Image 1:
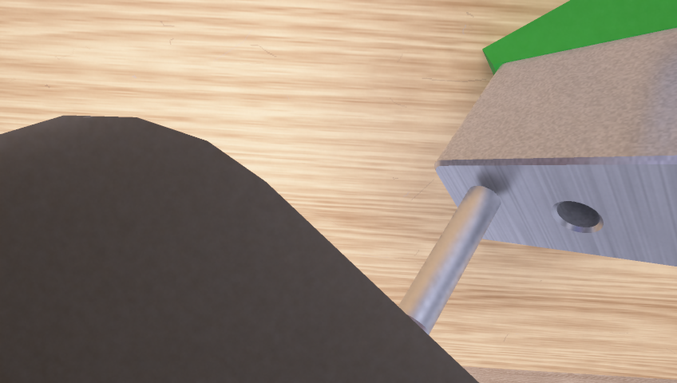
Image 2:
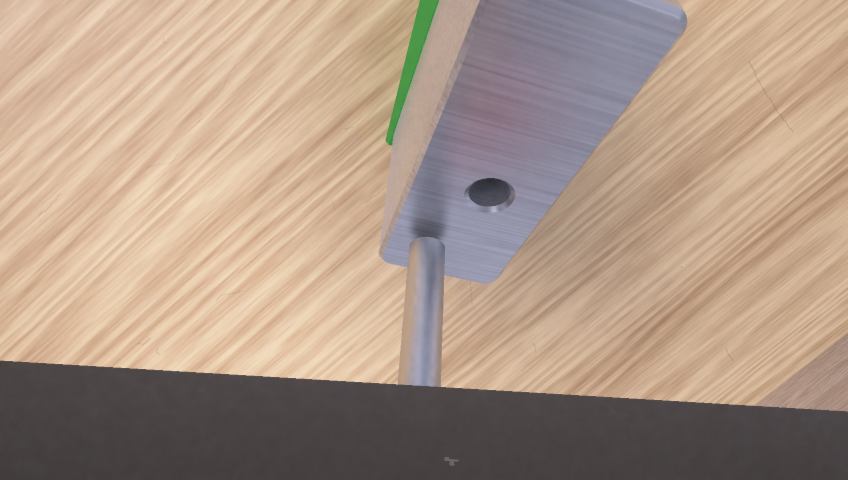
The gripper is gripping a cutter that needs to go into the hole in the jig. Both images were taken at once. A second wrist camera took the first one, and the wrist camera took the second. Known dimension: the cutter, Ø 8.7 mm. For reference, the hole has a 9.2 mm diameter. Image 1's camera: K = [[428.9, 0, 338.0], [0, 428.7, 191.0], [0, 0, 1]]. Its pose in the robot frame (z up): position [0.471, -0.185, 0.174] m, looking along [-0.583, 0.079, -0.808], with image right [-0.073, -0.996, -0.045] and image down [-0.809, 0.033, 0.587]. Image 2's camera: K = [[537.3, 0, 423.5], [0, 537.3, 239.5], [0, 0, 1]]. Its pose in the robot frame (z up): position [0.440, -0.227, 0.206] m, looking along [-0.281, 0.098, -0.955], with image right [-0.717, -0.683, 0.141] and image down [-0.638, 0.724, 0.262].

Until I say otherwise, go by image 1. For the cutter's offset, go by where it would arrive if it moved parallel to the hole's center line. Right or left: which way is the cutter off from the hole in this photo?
It's off to the left.
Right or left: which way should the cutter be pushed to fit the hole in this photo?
It should be pushed to the right.
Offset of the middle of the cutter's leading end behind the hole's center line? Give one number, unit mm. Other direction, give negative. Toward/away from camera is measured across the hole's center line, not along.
4
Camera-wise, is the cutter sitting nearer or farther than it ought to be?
farther
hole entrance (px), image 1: (576, 217)
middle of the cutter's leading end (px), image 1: (485, 195)
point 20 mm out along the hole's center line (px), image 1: (545, 286)
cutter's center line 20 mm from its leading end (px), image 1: (450, 255)
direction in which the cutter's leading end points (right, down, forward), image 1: [0.56, -0.72, 0.41]
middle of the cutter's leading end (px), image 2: (427, 245)
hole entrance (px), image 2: (489, 195)
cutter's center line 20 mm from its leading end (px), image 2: (423, 318)
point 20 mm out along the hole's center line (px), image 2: (491, 272)
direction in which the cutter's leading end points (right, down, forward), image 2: [0.05, -0.79, 0.61]
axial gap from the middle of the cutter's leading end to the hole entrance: 2 mm
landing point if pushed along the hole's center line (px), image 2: (427, 239)
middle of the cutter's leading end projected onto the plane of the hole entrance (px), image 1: (488, 189)
